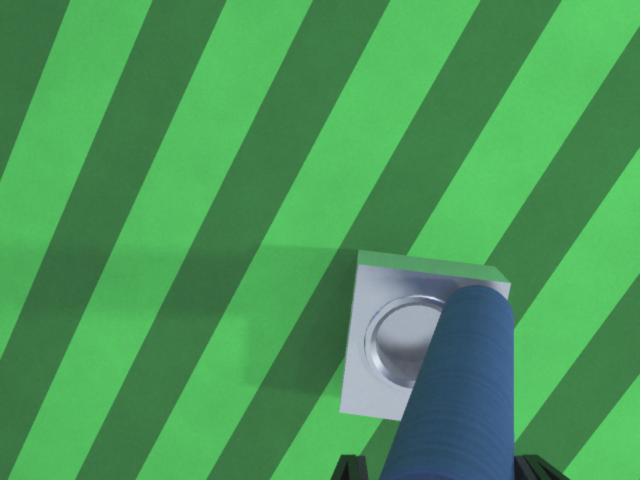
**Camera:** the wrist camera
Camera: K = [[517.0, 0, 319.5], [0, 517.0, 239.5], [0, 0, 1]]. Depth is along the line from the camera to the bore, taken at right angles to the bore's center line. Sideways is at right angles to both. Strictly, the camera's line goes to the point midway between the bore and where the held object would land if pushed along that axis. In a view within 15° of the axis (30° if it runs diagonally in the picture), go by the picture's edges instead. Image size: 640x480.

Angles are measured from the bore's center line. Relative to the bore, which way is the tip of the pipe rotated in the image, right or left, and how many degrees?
Right, 15 degrees
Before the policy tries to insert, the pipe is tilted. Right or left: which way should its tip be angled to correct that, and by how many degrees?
Left, 15 degrees
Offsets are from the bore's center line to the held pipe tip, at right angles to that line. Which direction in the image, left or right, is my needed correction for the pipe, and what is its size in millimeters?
Left, 22.5 mm
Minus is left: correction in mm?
-22.5 mm
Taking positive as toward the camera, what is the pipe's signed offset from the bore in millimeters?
+3.6 mm
